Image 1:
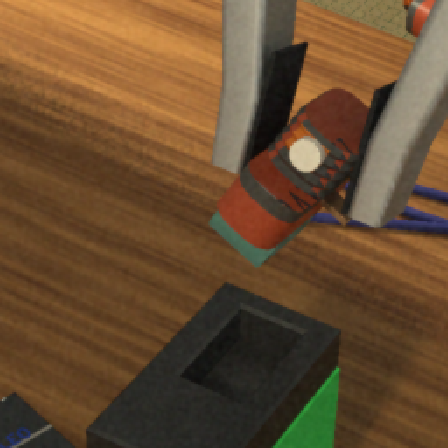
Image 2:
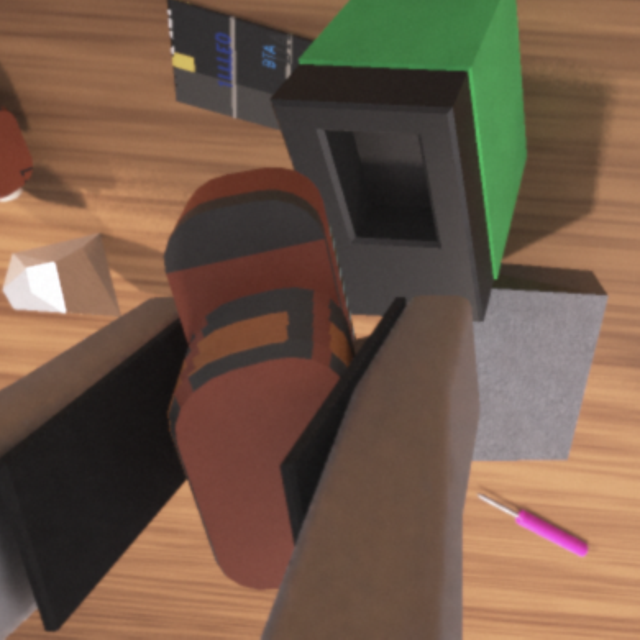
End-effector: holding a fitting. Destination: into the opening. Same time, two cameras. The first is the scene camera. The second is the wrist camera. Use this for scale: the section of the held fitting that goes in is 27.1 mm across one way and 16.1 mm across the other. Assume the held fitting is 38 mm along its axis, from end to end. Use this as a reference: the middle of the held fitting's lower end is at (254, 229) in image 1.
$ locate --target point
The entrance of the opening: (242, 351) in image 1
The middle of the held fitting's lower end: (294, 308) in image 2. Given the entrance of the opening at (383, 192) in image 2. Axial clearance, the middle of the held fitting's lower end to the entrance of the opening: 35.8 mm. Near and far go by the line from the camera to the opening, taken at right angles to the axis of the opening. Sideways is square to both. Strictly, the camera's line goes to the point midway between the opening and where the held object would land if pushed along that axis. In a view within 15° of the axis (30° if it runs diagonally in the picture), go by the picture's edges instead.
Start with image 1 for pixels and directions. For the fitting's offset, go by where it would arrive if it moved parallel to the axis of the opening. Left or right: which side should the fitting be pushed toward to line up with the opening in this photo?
left
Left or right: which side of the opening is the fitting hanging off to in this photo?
right
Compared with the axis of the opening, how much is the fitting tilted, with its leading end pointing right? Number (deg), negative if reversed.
-32
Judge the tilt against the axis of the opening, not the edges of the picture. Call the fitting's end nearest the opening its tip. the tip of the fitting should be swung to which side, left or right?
right
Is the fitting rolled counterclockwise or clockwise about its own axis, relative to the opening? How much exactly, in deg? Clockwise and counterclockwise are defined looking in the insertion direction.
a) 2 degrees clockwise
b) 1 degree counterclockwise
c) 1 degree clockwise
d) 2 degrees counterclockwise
d
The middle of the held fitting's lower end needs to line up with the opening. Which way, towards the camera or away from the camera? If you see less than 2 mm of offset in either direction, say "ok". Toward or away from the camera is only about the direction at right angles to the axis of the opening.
towards
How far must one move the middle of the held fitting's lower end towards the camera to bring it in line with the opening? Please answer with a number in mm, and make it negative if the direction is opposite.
6
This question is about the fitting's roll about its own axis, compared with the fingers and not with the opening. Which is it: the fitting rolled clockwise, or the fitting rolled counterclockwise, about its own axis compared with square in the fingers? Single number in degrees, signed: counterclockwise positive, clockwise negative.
3
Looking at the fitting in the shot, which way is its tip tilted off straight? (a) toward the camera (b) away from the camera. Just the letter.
a
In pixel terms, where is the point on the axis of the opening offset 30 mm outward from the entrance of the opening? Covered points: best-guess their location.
(245, 264)
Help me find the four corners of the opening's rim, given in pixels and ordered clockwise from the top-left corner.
(241, 305), (302, 331), (243, 401), (179, 373)
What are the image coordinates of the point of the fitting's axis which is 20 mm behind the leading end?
(301, 173)
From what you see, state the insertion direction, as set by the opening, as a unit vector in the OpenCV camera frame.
[-0.10, 0.75, 0.66]
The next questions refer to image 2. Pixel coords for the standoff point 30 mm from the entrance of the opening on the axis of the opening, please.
(326, 306)
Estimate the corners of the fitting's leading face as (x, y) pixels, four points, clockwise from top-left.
(220, 247), (328, 224), (359, 361), (260, 389)
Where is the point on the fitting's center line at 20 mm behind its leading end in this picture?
(289, 381)
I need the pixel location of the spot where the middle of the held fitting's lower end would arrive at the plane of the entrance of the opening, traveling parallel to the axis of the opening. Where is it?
(369, 168)
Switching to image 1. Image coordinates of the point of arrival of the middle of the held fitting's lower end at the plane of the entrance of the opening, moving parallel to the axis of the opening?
(250, 335)
